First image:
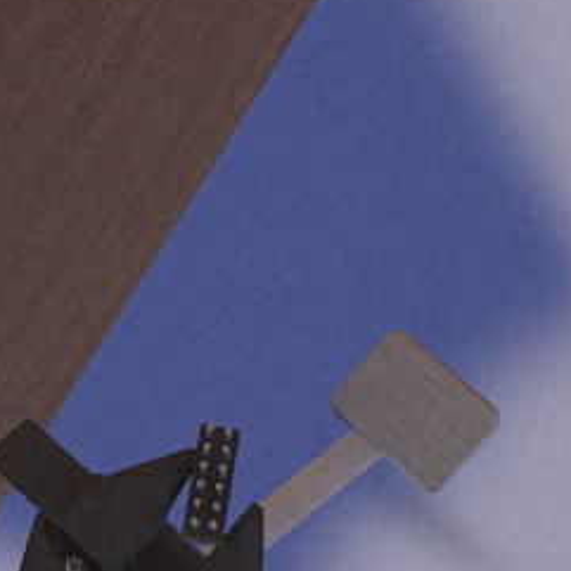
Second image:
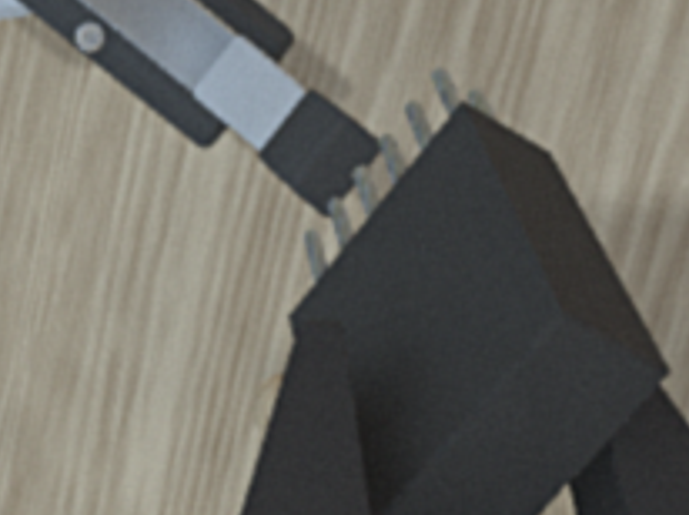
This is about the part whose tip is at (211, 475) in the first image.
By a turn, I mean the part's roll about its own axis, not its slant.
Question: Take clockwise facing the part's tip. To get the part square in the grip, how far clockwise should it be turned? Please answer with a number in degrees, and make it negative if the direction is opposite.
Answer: 31.9
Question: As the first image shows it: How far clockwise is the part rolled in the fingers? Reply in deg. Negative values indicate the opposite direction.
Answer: -31.9
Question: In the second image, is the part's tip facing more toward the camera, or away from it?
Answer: Away
